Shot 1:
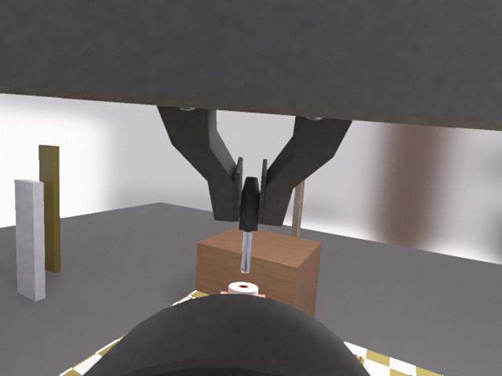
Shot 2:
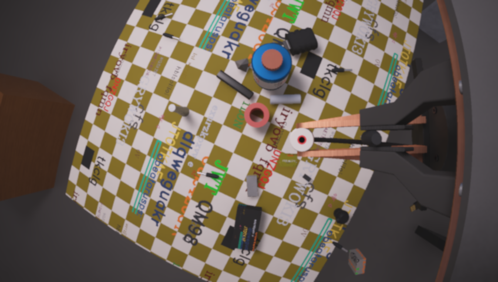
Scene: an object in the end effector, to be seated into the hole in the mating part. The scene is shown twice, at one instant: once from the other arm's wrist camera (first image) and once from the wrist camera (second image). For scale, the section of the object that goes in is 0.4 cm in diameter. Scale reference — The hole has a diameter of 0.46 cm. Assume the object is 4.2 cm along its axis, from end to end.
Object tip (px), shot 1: [245, 272]
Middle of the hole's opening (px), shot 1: [243, 286]
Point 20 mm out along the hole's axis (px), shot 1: [246, 251]
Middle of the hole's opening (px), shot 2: [301, 139]
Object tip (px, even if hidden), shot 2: [362, 137]
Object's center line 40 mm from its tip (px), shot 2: [376, 138]
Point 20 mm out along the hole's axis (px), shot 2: [301, 140]
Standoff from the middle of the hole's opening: 18 mm
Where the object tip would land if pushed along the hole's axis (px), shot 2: [356, 137]
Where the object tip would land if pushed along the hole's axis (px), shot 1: [241, 314]

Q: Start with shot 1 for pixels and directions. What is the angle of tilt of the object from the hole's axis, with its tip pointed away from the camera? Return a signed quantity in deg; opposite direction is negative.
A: -5

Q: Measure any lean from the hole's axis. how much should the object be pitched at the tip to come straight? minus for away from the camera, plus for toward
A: -5°

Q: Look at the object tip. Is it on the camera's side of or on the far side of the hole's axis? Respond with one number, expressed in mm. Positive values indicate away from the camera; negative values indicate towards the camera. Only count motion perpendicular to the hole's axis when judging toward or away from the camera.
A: -40

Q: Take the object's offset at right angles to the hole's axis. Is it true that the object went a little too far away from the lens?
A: No

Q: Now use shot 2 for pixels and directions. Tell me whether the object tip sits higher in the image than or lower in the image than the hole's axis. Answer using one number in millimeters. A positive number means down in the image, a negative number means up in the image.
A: -2

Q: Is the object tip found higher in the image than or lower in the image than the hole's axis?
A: Higher
